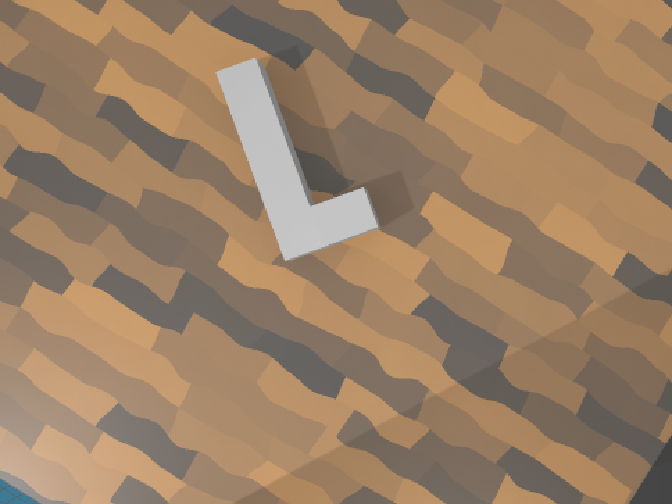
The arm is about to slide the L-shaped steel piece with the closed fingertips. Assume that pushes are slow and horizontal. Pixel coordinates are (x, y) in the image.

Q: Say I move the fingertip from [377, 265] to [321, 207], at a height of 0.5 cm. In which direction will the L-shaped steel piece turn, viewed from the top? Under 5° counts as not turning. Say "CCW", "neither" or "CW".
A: neither
